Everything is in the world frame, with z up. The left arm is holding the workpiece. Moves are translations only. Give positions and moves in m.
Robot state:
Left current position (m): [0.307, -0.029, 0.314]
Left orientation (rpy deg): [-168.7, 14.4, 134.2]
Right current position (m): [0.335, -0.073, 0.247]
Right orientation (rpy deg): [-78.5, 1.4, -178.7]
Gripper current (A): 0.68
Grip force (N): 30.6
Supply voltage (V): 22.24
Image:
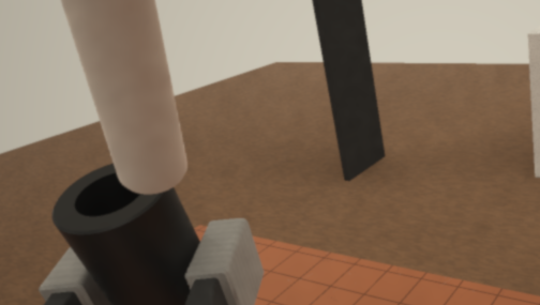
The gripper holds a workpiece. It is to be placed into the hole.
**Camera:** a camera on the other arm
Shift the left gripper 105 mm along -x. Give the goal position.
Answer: [0.202, -0.029, 0.314]
